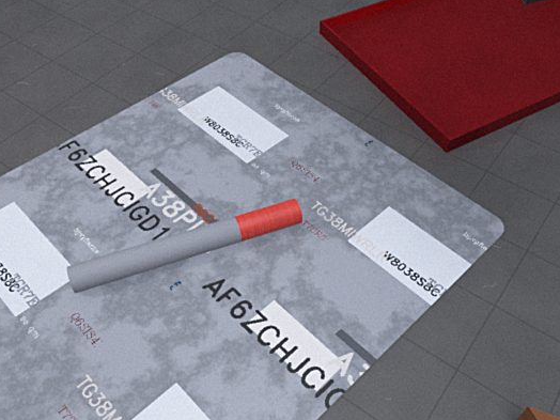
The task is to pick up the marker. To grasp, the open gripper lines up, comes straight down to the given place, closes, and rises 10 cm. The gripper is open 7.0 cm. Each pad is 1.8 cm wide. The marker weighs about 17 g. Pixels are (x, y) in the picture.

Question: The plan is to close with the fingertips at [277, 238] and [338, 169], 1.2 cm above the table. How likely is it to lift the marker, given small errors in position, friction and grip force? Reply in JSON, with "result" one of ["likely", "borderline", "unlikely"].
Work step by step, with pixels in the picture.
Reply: Way in: clear.
The fingers overlap it by 0.5 cm from their tips.
They only catch its edge, so the first finger pushes it aside.
Answer: {"result": "unlikely"}
